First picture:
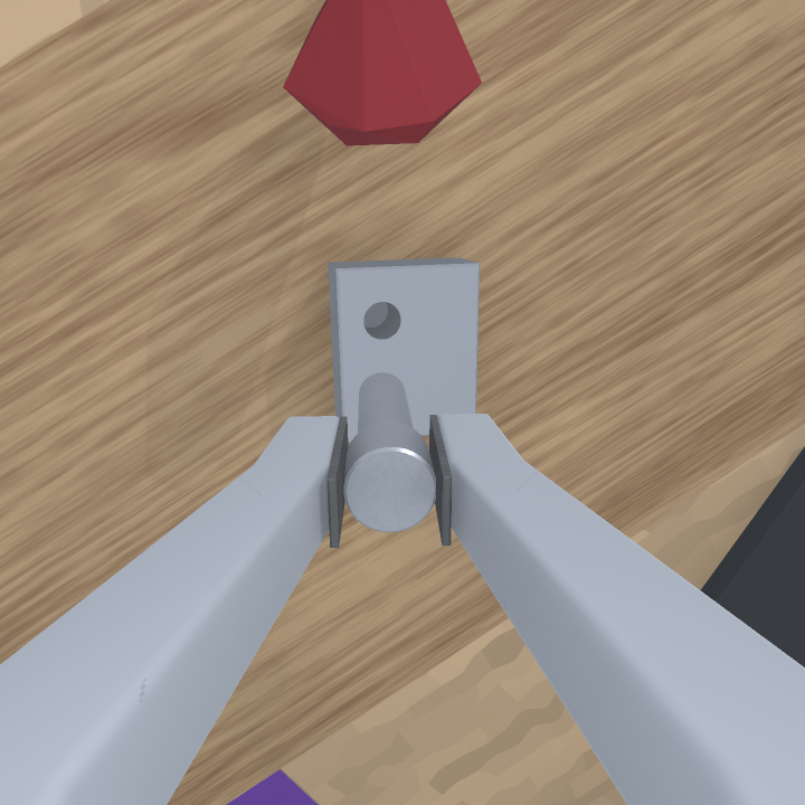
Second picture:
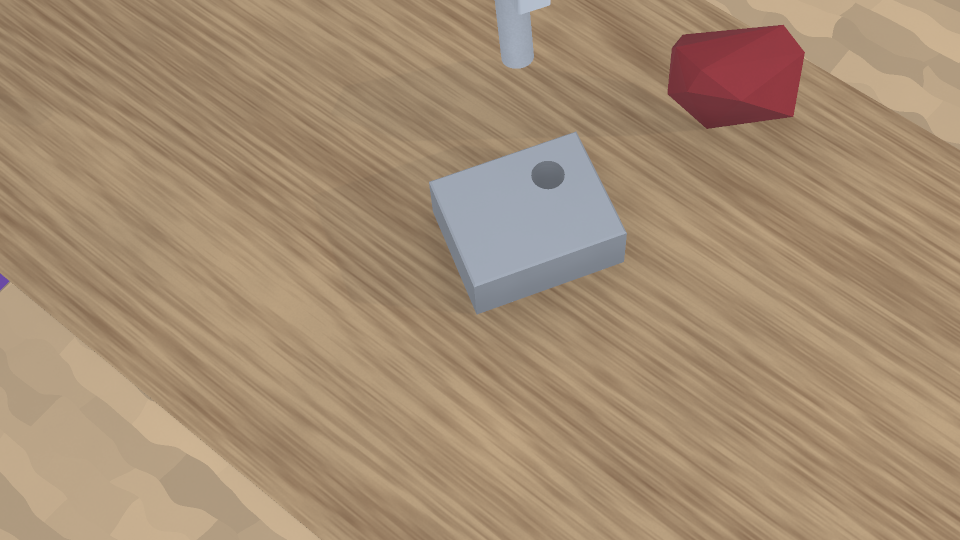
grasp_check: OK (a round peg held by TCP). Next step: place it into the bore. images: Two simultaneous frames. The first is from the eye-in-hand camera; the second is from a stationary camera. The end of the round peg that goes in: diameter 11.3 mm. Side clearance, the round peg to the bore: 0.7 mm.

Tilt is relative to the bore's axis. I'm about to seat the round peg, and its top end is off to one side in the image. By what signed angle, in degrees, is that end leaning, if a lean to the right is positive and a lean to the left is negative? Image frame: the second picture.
-3°
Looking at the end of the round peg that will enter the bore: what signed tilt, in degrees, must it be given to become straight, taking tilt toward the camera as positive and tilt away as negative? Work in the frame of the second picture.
-9°
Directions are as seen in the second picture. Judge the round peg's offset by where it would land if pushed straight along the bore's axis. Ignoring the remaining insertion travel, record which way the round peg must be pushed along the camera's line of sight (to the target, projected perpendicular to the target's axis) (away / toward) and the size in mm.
Toward, 9.2 mm
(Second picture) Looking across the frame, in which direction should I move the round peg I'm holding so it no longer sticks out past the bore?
To the right.
